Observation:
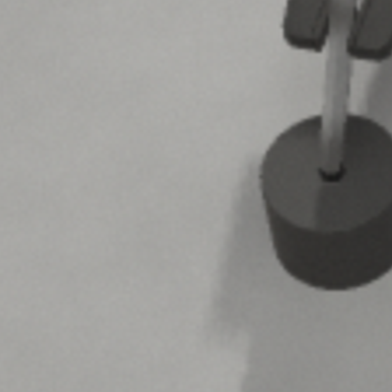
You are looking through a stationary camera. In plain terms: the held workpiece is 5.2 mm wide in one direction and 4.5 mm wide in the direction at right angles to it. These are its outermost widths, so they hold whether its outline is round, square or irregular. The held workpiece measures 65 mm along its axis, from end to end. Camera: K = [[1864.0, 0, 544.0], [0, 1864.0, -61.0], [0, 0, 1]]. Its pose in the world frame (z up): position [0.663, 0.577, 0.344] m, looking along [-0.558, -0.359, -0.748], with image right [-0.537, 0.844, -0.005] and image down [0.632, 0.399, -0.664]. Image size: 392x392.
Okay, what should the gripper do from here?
Tilt the held workpiece's rear end 7° left and 4° away from the camera, pivoting on its tip. Roll it 20° clockwise, as seen from its rear end. Then guide it straight in.
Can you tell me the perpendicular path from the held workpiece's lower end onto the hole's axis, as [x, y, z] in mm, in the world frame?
[0.0, 0.0, 0.0]
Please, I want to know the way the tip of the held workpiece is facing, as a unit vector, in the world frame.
[0.04, -0.14, -0.99]
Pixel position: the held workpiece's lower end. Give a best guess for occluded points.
(330, 164)
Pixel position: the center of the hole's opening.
(331, 172)
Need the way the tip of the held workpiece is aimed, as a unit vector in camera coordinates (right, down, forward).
[-0.13, 0.63, 0.77]
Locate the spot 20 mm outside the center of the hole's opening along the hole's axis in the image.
(322, 114)
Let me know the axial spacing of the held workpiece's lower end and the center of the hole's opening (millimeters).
2.6 mm
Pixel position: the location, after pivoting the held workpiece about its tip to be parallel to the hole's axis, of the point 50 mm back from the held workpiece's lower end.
(306, 10)
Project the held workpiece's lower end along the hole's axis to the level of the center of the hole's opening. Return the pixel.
(331, 172)
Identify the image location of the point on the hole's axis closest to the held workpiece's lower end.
(330, 164)
